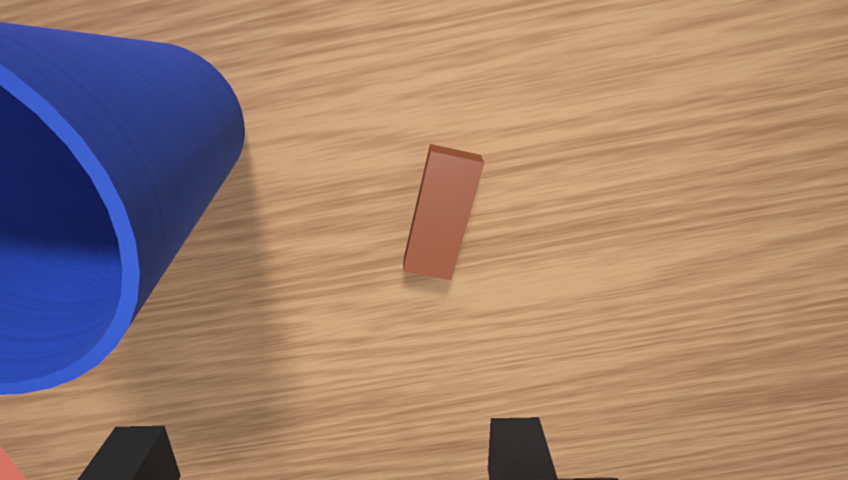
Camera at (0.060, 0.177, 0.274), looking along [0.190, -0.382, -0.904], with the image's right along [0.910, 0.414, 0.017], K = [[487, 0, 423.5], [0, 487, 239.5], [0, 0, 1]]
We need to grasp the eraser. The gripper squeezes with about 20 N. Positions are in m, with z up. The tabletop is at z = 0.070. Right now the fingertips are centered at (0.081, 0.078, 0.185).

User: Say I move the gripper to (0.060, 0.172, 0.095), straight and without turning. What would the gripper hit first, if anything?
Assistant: The cup
